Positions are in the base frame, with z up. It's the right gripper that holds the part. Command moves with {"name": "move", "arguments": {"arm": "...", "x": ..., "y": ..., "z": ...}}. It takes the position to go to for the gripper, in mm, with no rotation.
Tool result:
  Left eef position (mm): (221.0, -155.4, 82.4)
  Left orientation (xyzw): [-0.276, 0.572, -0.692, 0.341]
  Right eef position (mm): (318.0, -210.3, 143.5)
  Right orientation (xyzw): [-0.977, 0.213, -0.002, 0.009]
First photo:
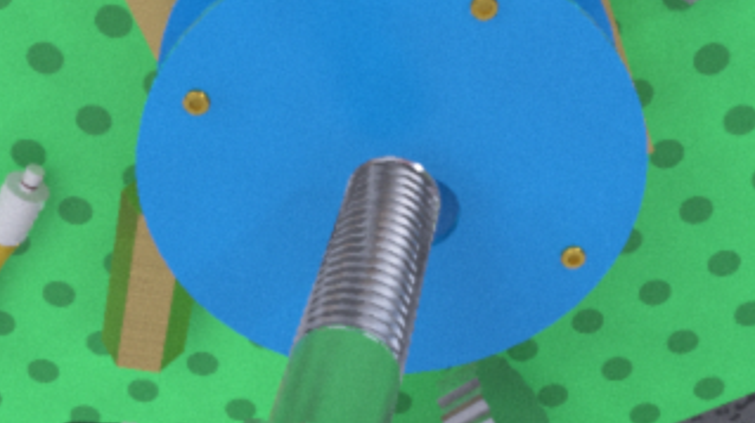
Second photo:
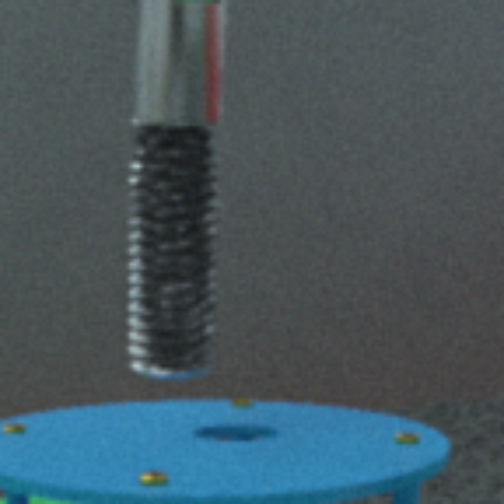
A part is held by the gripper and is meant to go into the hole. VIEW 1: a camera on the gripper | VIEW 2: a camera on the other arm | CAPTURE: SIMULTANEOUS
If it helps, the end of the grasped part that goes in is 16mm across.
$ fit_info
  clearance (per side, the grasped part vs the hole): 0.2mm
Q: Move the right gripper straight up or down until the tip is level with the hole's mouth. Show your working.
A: Now at (318.0, -210.3, 143.5)
Move by (0.0, 0.0, -13.8)
x: 318.0 + 0.0 = 318.0
y: -210.3 + 0.0 = -210.3
z: 143.5 - 13.8 = 129.7
Final answer: {"name": "move", "arguments": {"arm": "right", "x": 318.0, "y": -210.3, "z": 129.7}}
